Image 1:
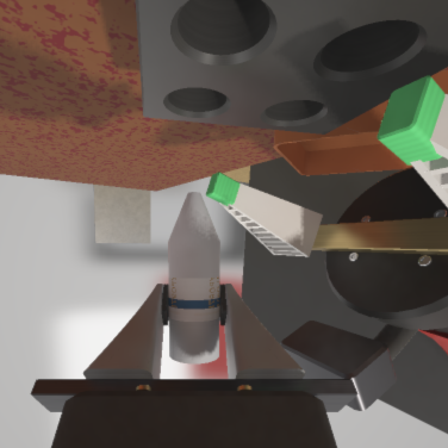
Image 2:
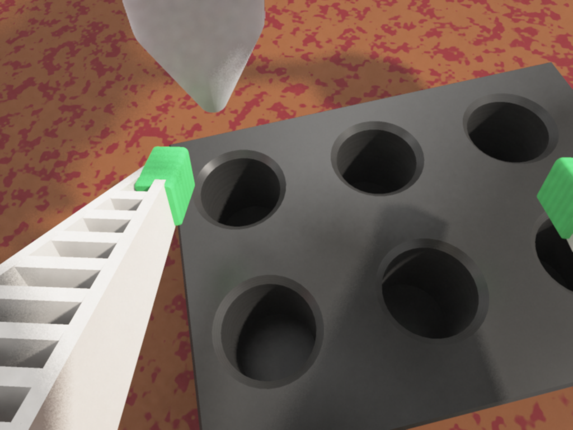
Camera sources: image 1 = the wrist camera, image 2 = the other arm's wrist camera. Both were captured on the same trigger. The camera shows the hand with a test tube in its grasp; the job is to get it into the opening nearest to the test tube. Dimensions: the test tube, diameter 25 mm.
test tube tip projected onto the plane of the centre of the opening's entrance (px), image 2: (239, 187)
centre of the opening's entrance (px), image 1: (197, 104)
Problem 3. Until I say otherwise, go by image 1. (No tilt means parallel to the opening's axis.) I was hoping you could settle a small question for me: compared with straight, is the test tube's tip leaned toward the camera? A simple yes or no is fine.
No
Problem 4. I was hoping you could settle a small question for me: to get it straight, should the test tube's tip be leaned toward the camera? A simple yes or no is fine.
Yes
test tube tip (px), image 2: (213, 102)
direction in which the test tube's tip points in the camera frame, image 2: [-0.04, 0.48, 0.88]
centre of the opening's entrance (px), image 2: (239, 187)
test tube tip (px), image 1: (194, 193)
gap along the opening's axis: 37.9 mm
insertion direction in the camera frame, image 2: [0.06, 0.47, 0.88]
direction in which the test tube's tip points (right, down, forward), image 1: [0.00, -0.99, -0.10]
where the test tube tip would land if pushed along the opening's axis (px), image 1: (197, 104)
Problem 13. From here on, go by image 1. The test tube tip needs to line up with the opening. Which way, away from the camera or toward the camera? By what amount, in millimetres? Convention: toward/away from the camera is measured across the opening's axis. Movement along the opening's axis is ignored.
0.0 mm
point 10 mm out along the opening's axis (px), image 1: (196, 129)
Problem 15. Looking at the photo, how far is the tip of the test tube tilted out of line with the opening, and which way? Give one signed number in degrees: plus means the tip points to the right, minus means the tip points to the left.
-2°
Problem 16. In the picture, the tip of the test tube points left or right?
left
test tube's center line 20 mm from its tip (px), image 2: (200, 29)
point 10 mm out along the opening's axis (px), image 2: (233, 169)
